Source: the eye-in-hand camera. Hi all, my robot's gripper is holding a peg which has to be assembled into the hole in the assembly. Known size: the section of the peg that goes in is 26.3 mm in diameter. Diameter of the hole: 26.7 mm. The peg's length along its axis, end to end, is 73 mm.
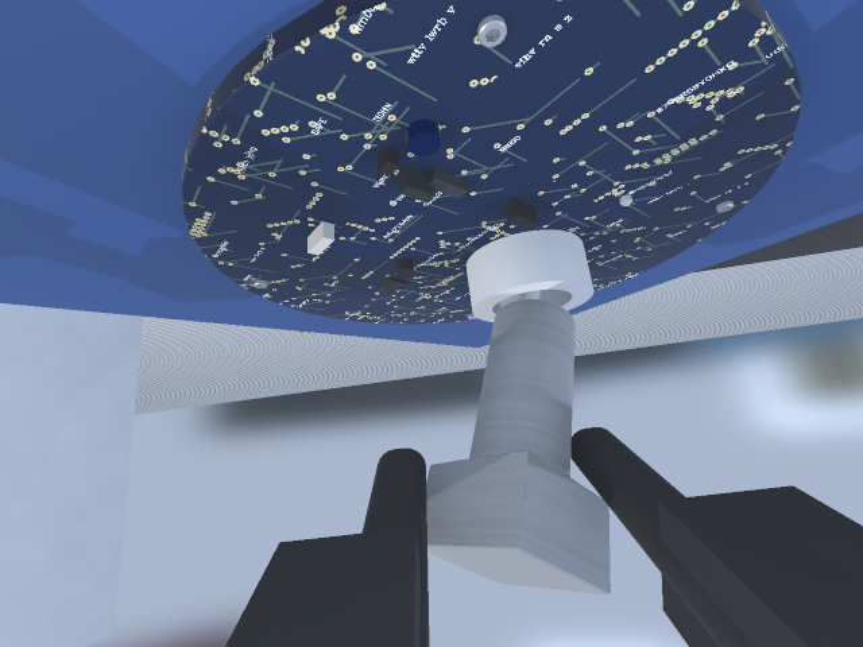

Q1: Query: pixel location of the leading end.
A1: (533, 325)
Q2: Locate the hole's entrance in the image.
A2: (531, 304)
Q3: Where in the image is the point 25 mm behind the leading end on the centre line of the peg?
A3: (526, 390)
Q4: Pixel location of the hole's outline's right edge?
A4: (572, 296)
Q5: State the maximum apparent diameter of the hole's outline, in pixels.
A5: 81
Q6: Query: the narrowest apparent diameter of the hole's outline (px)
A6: 24
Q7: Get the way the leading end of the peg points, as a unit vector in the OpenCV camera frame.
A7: [0.22, -0.77, 0.59]
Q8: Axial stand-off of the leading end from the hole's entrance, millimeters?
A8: 7.7 mm
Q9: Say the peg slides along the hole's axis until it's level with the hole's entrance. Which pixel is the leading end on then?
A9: (529, 303)
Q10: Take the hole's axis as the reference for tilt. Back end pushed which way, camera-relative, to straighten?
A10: Away from the camera.
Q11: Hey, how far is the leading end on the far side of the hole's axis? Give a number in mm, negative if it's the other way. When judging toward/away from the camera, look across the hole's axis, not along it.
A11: -0.8
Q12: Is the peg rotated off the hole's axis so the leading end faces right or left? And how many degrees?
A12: 12 degrees right
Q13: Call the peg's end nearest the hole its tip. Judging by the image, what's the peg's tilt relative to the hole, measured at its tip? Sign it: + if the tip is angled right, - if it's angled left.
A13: 12°
